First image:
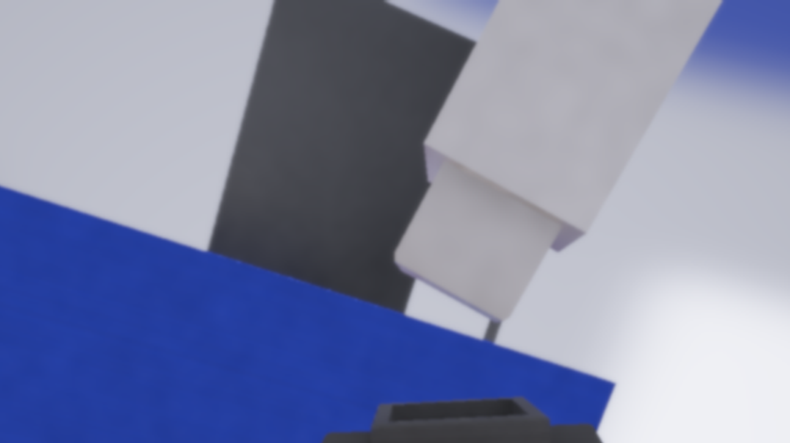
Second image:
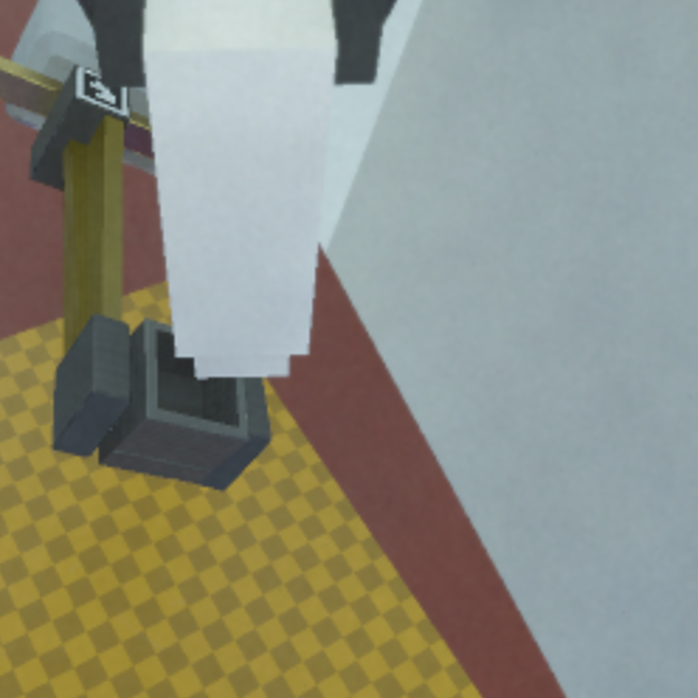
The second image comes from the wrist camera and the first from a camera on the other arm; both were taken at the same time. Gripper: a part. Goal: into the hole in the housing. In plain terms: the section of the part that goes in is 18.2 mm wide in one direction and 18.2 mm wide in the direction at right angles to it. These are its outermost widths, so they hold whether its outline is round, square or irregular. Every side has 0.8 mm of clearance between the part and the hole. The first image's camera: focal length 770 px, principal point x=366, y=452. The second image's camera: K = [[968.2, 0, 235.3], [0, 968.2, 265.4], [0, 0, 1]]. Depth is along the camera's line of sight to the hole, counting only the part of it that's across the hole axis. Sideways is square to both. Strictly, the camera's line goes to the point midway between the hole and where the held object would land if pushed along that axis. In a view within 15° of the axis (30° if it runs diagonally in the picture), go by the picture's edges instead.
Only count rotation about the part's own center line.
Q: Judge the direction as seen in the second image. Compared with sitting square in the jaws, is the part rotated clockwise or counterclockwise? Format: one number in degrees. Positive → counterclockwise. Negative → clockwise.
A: 1
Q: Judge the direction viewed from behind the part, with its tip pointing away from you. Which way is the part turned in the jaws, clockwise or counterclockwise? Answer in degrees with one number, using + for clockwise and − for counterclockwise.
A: -1
